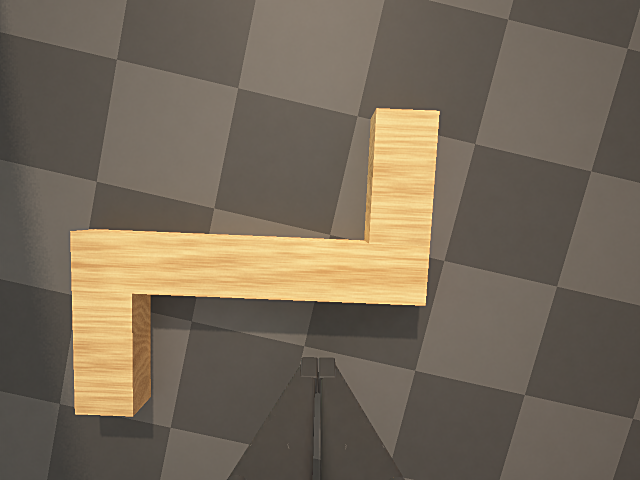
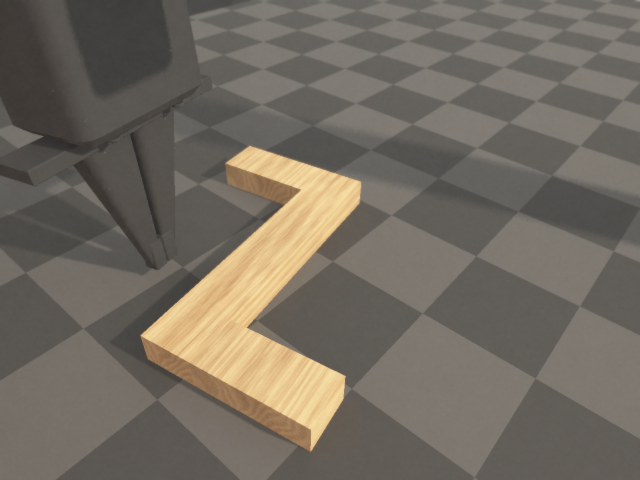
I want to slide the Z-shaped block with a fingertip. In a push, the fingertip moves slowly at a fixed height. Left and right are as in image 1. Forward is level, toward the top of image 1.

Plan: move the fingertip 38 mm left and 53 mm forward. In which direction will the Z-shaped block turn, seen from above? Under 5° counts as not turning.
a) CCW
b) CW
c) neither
c

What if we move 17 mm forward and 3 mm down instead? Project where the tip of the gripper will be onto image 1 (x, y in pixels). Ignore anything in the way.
(318, 325)
